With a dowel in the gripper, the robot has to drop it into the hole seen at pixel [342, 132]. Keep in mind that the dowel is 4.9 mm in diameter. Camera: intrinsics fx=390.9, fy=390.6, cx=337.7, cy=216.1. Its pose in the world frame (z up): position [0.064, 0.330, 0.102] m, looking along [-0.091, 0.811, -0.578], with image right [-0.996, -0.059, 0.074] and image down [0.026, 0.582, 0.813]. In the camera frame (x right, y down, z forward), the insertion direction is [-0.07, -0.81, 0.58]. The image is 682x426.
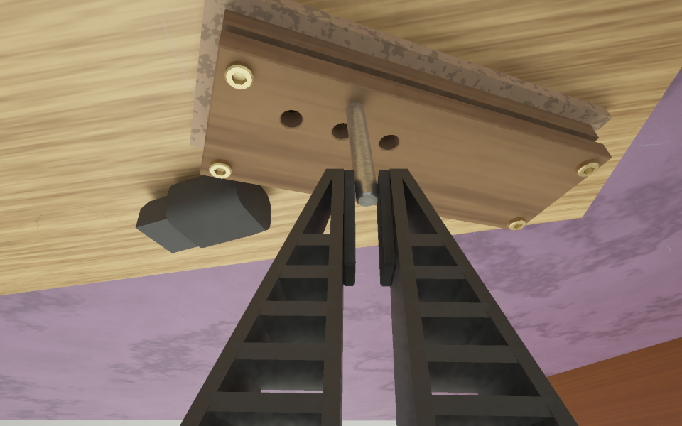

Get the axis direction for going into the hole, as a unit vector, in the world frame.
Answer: [0.00, 0.00, -1.00]
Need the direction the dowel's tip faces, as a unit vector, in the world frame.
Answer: [0.00, -0.01, -1.00]
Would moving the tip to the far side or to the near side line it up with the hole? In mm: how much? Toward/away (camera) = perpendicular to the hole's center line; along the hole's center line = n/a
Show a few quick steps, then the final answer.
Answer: Tip at [354, 108], hole at [342, 132]
Gap along the axis ≈ 1.5 mm
Pushed straight in, it lands at [354, 105]
Its miss has a component of 25.0 px to the near side
Scale that way ≈ 2.9 px/mm
Offset = 25.0 / 2.9 = 8.6 mm
So: Far side, 8.6 mm
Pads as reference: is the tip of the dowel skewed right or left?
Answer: Left
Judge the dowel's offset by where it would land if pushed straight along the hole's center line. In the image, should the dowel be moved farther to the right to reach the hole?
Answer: No
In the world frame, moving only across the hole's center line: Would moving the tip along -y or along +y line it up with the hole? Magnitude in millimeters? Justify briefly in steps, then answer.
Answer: Move right ≈ -4.0 mm, along [-0.98, -0.18, 0.00]
Move to the far side ≈ 8.6 mm, along [-0.18, 0.98, 0.00]
y: -4.0 × -0.18 + 8.6 × 0.98 = 9.1 mm
So: +y, 9.1 mm
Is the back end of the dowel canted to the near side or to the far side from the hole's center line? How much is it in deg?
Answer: Far side, 1 degree
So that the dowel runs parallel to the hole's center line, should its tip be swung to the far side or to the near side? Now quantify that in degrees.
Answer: Far side, 1 degree
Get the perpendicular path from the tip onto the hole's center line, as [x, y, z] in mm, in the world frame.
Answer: [2.3, 9.2, 0.0]
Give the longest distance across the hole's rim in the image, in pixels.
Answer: 21 px
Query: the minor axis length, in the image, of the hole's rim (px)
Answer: 16 px
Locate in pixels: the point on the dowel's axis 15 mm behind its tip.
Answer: [360, 151]
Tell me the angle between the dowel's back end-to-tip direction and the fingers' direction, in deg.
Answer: 5 degrees
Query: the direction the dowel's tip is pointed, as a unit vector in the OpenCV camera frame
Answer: [-0.07, -0.82, 0.57]
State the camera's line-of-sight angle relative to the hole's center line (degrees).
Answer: 43 degrees
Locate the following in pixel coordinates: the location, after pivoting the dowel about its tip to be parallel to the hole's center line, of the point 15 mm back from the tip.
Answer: [361, 150]
